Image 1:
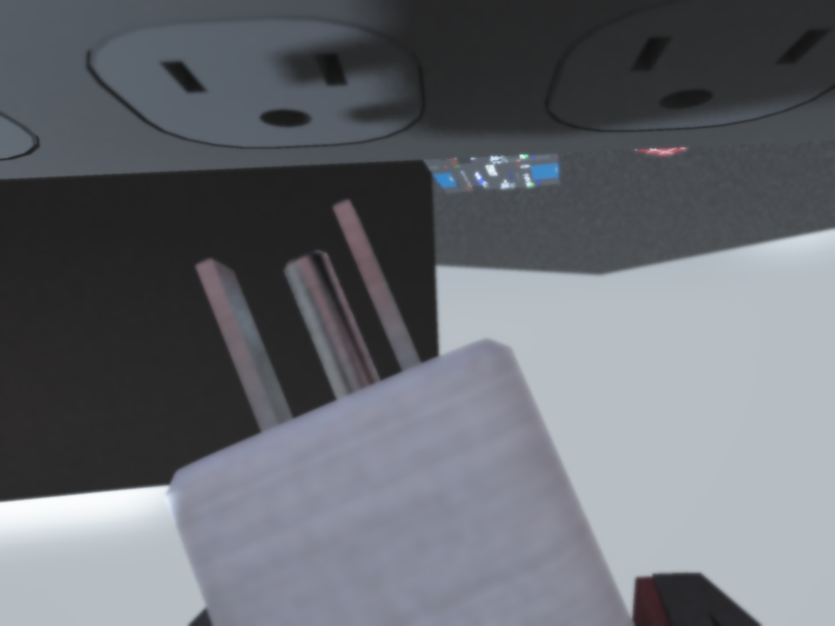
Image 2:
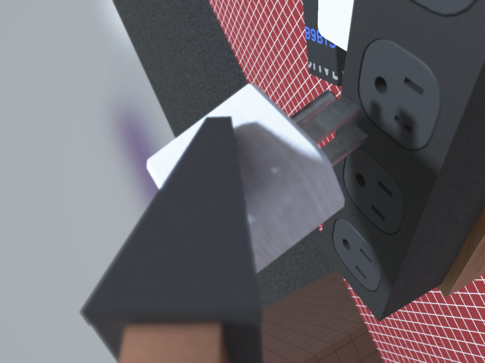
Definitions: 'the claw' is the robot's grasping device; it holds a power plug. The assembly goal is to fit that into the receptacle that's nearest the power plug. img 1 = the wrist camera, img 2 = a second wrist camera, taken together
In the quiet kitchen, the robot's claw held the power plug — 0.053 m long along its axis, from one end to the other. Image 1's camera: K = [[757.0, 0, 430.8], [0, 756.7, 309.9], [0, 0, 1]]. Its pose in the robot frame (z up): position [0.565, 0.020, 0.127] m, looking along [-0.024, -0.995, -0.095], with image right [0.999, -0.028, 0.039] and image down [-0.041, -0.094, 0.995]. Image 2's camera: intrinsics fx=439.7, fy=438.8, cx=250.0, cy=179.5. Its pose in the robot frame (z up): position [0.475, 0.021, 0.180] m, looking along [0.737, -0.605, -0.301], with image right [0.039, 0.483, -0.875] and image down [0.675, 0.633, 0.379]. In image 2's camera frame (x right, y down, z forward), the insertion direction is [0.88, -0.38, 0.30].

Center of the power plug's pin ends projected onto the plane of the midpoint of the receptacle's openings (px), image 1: (288, 111)
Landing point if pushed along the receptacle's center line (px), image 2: (384, 90)

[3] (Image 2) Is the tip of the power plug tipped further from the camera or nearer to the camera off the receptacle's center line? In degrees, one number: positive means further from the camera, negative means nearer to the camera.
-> -15

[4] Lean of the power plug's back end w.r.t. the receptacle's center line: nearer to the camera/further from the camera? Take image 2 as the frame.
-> Further

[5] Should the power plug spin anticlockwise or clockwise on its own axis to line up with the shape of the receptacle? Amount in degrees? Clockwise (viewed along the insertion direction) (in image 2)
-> 0 degrees
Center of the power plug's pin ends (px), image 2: (346, 106)

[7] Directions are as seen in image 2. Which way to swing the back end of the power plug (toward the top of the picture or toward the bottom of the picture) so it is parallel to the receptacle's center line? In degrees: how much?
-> Up, 15 degrees

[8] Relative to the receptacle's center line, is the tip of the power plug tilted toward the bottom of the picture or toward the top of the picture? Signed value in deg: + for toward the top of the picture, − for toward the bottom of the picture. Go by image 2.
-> 15
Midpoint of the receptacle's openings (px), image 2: (395, 96)

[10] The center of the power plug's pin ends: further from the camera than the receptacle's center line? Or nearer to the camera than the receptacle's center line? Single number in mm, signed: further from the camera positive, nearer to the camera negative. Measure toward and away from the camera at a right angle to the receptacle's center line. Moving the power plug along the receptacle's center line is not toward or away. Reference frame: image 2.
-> 3.2

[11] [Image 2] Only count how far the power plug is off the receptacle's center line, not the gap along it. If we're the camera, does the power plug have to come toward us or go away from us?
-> toward us
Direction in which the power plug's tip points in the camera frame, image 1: [-0.39, -0.91, 0.11]
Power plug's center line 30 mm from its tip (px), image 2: (258, 173)
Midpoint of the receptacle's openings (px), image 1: (272, 96)
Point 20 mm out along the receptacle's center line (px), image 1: (276, 311)
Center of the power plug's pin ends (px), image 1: (291, 247)
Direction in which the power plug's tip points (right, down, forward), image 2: [0.79, -0.61, 0.03]
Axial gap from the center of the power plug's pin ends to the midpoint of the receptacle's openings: 13.5 mm

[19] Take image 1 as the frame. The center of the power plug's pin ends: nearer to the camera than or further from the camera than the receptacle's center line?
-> Further

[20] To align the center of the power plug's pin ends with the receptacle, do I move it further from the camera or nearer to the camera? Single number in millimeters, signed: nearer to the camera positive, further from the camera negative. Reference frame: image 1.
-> 3.7
